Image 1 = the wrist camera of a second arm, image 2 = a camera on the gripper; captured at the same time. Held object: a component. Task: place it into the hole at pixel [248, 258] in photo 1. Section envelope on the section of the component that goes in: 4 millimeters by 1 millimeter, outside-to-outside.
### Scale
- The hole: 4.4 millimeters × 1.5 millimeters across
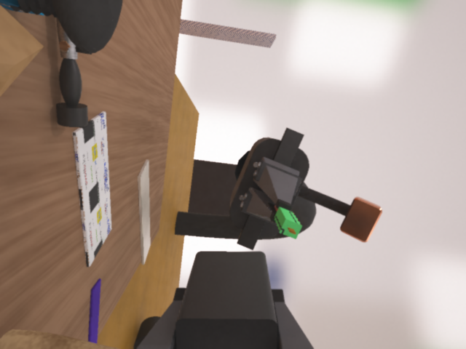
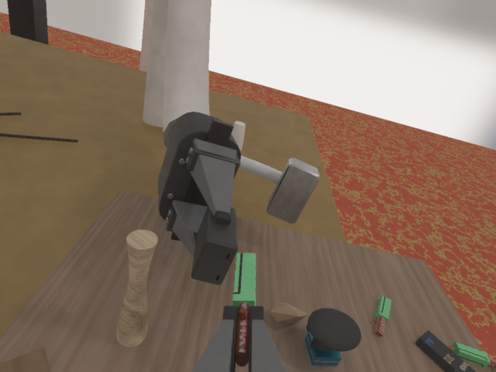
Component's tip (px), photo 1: [292, 232]
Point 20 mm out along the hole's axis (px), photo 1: [247, 238]
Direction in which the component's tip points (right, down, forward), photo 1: [-0.01, 0.14, -0.99]
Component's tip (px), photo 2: [246, 254]
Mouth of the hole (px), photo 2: [227, 256]
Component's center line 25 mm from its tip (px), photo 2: [244, 292]
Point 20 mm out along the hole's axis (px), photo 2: [227, 281]
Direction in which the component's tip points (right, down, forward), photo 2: [0.02, -0.42, 0.91]
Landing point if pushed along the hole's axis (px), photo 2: [243, 222]
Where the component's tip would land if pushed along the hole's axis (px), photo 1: [303, 258]
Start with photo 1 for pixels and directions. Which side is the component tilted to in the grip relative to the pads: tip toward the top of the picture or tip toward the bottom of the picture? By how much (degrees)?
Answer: 0°
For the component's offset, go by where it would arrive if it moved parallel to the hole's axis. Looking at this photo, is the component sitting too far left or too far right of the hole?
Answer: It's sitting too far right.
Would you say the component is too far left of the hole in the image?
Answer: No
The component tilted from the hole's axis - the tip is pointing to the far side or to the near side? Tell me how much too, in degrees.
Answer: 5° to the near side
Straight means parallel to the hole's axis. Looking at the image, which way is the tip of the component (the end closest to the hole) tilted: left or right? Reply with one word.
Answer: right
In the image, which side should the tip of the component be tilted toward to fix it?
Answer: Left
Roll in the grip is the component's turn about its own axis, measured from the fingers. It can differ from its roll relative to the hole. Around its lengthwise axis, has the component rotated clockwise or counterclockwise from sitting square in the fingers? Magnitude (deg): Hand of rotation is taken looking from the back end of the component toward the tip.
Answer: Unclear from this view: somewhere between 5° clockwise and 25° counterclockwise. A closer look or another angle would help.
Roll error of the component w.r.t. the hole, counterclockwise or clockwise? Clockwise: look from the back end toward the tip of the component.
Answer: Counterclockwise
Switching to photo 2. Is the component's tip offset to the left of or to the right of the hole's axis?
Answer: Right
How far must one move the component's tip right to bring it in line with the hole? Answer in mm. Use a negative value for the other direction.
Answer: -10.0
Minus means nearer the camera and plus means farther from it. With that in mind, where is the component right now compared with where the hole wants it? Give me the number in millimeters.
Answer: -23.3 mm
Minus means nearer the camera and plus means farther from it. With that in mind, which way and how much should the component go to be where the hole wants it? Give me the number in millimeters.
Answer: +23.3 mm
